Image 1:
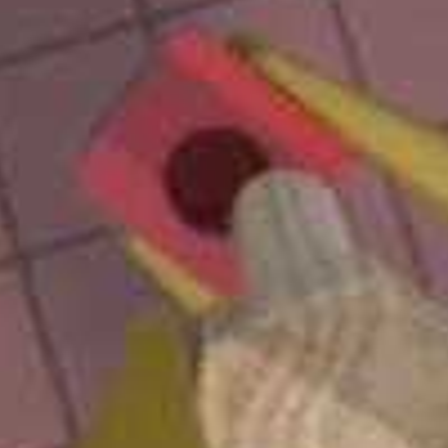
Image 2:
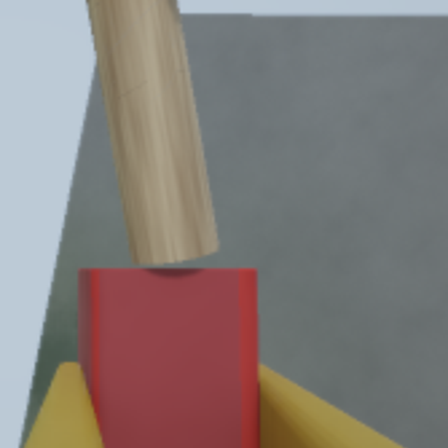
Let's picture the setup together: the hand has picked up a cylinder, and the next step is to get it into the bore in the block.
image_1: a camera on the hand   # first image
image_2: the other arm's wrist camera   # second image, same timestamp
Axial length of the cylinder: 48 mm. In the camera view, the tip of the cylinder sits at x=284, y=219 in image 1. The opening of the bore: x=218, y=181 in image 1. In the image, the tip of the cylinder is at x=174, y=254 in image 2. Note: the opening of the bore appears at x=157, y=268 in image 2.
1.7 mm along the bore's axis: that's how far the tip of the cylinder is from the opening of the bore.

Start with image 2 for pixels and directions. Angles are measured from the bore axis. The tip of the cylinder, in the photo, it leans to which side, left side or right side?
right
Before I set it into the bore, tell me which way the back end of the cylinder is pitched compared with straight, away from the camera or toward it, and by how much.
Toward the camera by 10°
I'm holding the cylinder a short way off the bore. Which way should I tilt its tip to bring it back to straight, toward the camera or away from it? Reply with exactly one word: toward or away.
toward
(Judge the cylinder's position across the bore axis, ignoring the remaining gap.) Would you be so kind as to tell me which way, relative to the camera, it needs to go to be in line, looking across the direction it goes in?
Away from the camera
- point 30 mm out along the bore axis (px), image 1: x=233, y=217
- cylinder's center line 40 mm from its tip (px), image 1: x=330, y=392
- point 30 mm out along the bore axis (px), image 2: x=154, y=52
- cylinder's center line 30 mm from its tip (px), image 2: x=135, y=23
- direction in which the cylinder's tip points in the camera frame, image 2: [0.18, 0.98, 0.07]
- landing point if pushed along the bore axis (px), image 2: x=175, y=267
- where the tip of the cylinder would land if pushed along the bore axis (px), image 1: x=283, y=217
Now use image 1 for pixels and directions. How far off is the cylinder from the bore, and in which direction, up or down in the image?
3.9 mm down
